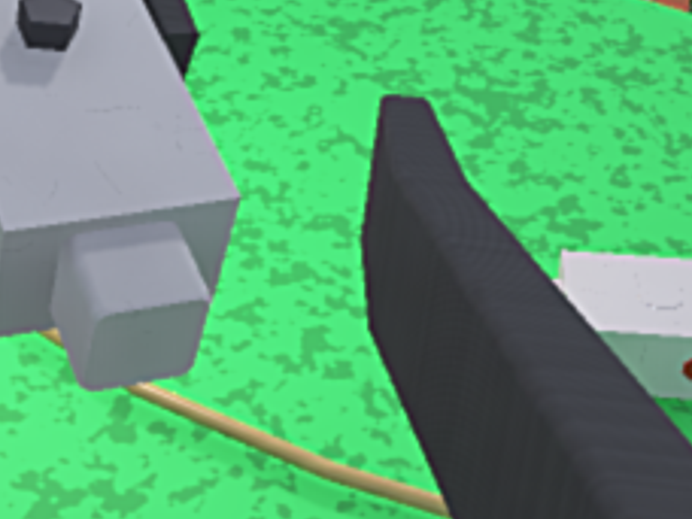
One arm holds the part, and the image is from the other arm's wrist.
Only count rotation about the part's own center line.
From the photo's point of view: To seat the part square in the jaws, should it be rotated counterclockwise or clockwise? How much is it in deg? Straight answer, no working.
Clockwise, 4°
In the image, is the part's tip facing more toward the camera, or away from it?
Toward
